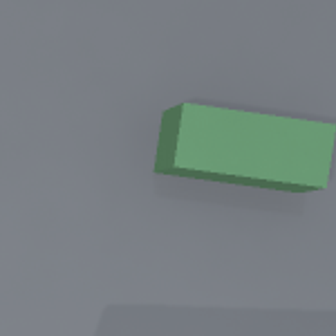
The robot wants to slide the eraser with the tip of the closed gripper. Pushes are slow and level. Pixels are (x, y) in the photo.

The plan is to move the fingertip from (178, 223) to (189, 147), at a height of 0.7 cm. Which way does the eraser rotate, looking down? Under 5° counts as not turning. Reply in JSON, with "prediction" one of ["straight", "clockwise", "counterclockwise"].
{"prediction": "clockwise"}
